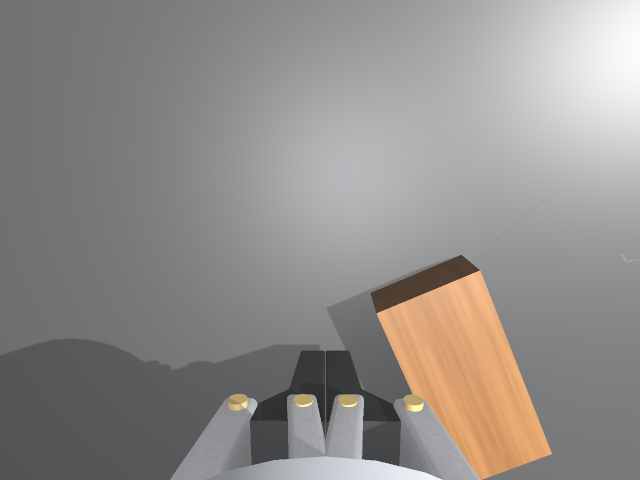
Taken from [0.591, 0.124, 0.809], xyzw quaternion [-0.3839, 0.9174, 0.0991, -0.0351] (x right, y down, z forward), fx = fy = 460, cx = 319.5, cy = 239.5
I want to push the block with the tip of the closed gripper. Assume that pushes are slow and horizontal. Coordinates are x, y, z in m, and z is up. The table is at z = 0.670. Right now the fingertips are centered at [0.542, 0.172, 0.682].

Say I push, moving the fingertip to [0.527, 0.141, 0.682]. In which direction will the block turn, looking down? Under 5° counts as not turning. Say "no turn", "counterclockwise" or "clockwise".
clockwise

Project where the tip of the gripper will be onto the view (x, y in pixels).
[434, 337]
